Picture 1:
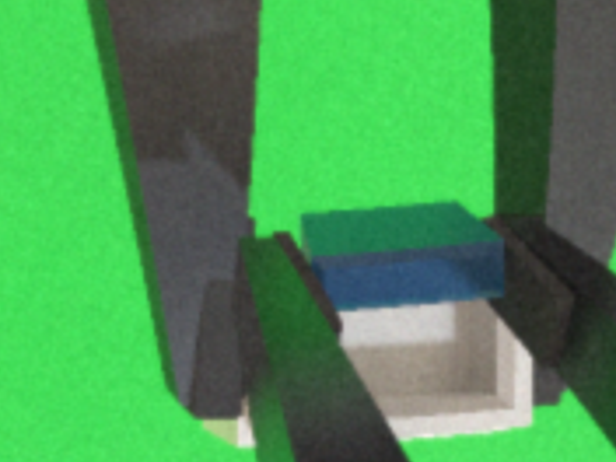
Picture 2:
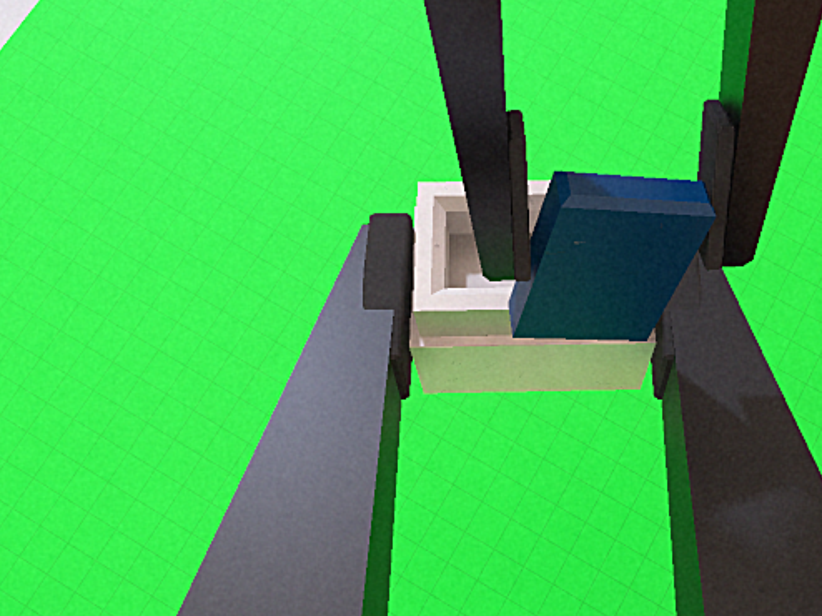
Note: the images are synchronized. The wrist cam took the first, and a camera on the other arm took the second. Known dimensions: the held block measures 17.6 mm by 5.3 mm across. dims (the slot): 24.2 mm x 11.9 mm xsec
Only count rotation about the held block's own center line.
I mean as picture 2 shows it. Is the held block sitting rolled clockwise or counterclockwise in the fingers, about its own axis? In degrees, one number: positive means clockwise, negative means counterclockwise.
-3

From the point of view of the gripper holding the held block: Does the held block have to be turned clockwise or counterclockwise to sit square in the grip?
Clockwise

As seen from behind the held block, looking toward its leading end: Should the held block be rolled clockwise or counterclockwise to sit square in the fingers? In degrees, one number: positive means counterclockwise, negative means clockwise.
-3

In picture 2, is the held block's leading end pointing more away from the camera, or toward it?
Away
